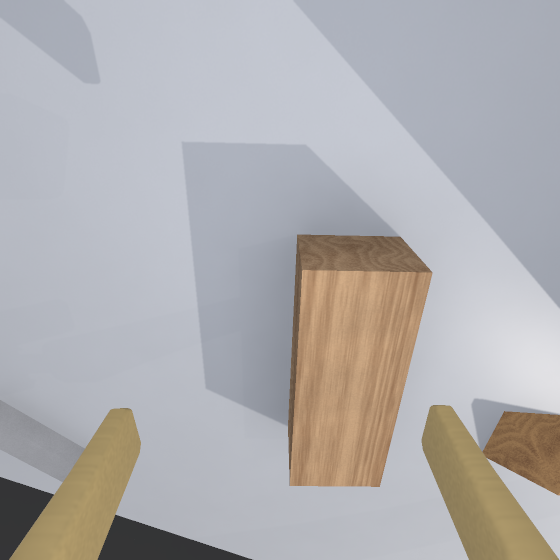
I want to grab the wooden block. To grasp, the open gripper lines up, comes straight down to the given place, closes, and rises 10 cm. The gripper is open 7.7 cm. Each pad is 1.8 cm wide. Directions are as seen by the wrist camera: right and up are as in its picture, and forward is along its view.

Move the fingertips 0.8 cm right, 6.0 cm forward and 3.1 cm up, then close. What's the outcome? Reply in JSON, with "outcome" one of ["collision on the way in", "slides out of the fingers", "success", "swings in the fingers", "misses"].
{"outcome": "collision on the way in"}
